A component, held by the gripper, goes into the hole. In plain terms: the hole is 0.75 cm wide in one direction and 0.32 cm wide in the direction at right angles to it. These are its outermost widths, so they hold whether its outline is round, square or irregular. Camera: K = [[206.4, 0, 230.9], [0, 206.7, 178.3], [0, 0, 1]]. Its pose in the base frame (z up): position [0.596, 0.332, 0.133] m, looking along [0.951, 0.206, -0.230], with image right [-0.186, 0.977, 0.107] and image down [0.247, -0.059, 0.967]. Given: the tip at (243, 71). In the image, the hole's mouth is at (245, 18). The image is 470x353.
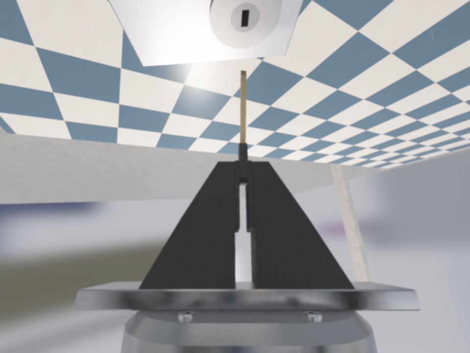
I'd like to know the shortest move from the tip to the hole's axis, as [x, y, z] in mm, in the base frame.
[-6.5, 1.8, 0.0]

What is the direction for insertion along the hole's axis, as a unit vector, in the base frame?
[0.00, 0.00, -1.00]

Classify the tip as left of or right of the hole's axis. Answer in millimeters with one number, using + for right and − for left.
-4

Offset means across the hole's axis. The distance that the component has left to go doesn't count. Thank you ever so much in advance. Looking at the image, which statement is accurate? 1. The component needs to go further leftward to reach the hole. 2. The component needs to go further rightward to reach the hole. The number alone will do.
2

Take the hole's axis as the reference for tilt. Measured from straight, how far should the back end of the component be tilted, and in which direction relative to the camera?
17°, toward the camera

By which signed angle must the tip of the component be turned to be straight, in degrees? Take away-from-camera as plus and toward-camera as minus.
+17°

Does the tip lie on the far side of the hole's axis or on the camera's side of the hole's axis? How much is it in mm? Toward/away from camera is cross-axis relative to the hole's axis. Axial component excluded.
Far side, 5 mm

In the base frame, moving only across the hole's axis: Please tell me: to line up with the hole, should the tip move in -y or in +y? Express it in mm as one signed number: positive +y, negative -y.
2

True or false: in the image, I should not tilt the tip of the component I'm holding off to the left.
False

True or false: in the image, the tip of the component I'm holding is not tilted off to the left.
True

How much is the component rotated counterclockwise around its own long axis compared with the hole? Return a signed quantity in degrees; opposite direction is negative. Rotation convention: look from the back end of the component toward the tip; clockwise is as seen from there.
2
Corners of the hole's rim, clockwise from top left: (242, 9), (249, 9), (247, 26), (240, 27)
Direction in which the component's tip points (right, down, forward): [0.01, -1.00, -0.09]
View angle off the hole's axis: 40°

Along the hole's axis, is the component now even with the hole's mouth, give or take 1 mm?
No
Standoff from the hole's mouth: 21 mm
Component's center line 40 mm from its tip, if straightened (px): (255, 158)
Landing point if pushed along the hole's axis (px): (237, 32)
